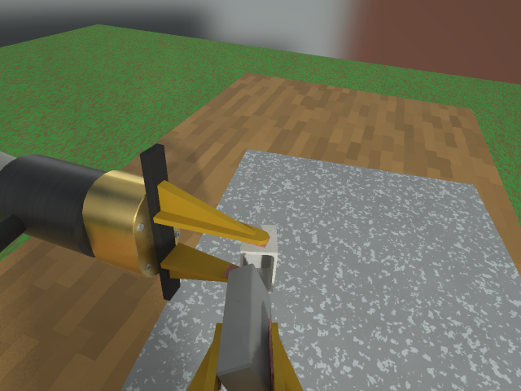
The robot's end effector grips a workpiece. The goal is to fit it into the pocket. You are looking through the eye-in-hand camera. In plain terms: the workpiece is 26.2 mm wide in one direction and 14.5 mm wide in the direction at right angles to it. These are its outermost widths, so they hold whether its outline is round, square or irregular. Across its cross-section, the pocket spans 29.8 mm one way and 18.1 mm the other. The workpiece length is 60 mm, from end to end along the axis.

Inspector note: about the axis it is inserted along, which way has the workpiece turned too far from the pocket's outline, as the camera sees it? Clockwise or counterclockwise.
counterclockwise
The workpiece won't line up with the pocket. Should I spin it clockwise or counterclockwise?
Spin it 25° clockwise.
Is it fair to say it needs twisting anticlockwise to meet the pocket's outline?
No
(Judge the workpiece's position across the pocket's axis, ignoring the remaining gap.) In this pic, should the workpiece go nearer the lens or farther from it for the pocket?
Farther
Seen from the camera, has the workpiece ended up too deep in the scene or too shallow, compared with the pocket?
Too shallow
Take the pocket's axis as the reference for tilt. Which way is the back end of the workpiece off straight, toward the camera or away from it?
Toward the camera, by 9°.
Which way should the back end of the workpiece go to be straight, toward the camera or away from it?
Away from the camera, by 9°.
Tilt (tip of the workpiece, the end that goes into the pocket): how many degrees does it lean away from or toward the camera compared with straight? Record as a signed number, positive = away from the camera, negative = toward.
9°
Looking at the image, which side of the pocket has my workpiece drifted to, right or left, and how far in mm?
Left, 4 mm
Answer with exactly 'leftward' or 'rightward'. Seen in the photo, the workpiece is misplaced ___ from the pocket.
leftward
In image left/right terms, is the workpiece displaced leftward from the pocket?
Yes
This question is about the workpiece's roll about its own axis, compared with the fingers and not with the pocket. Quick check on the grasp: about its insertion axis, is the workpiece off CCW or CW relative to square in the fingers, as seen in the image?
CCW
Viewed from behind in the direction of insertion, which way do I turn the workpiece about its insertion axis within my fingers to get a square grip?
Clockwise
